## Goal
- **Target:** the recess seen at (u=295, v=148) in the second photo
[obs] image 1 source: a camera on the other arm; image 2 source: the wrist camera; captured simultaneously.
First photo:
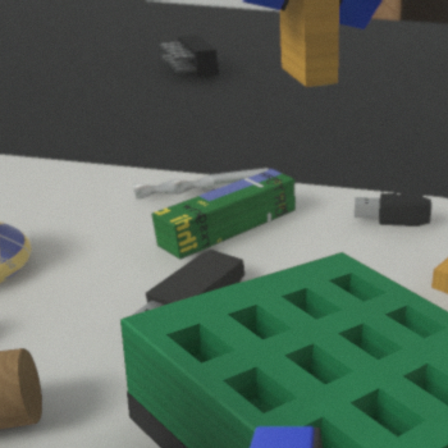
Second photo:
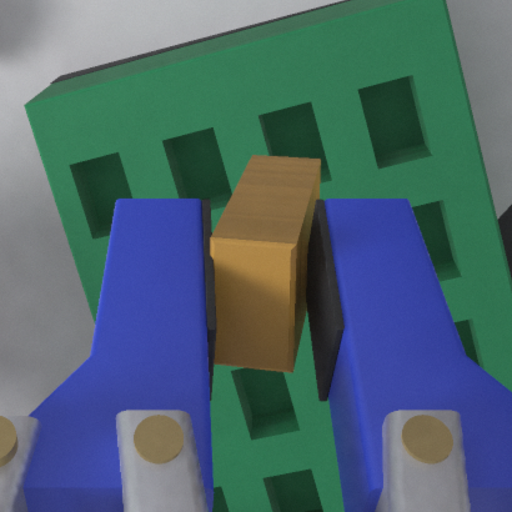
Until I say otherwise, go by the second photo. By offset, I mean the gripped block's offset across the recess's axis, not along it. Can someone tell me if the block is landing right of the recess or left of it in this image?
It's landing left of it.
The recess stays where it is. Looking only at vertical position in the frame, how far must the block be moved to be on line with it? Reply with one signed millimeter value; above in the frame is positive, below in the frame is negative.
-7 mm
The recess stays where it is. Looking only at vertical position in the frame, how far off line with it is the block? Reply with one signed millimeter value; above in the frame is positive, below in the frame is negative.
+7 mm
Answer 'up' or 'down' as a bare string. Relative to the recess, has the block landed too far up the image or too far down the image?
up
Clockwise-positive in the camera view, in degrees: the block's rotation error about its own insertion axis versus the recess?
16°
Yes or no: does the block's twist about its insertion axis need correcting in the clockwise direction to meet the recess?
No
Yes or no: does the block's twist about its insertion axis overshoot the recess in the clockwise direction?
Yes
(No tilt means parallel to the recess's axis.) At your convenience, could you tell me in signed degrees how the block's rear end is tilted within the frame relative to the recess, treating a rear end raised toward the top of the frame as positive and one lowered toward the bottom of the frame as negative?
-3°
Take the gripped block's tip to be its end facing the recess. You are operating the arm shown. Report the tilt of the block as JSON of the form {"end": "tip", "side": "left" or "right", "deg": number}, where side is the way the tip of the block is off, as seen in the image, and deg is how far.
{"end": "tip", "side": "right", "deg": 7}
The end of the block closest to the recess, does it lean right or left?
It leans right.
